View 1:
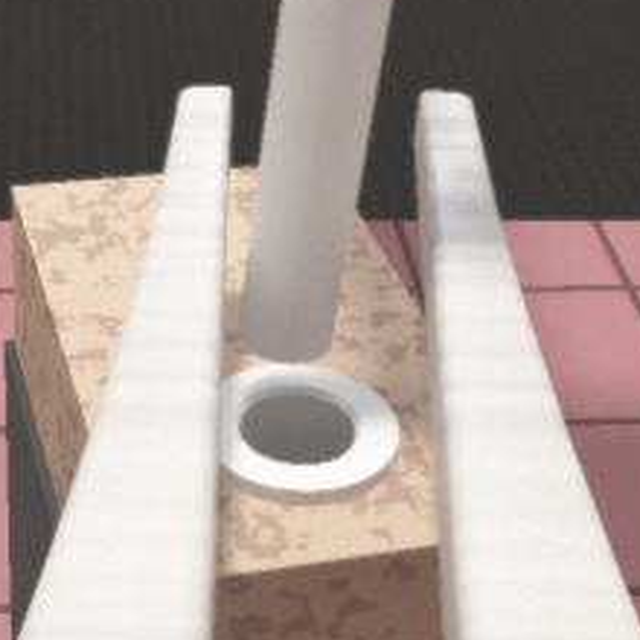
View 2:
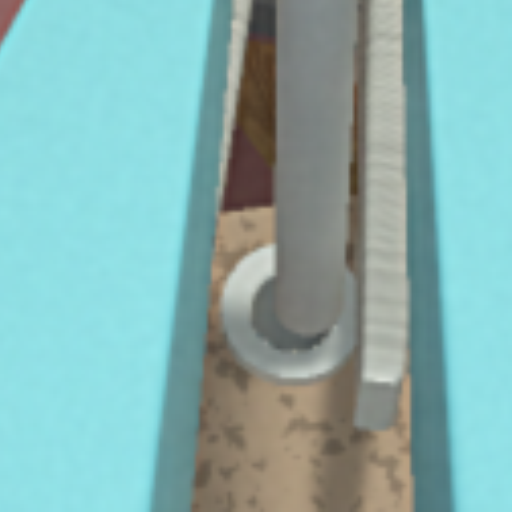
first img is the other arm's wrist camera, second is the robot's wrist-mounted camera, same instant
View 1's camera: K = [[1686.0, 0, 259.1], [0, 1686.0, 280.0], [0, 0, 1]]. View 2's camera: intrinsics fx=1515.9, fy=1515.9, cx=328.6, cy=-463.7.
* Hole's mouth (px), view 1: [298, 424]
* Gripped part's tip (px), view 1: [284, 336]
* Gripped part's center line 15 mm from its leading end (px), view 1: [307, 187]
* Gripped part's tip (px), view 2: [308, 301]
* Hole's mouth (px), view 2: [293, 307]
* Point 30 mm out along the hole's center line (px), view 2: [311, 149]
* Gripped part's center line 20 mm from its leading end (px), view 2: [311, 194]
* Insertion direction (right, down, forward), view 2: [-0.08, 0.86, 0.51]
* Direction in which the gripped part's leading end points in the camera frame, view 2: [-0.03, 0.86, 0.51]
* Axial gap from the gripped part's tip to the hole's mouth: 6.9 mm
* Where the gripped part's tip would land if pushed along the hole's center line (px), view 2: [304, 335]
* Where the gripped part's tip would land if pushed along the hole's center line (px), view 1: [278, 399]

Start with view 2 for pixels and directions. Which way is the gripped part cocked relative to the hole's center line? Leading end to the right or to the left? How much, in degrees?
Right, 3°

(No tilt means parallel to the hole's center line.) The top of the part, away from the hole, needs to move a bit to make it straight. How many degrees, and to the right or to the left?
3° to the right

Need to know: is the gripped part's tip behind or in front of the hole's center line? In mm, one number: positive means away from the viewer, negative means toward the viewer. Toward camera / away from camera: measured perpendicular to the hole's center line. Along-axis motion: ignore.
-3.4

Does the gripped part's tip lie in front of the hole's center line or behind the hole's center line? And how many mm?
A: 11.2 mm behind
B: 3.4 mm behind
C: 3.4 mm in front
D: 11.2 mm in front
C
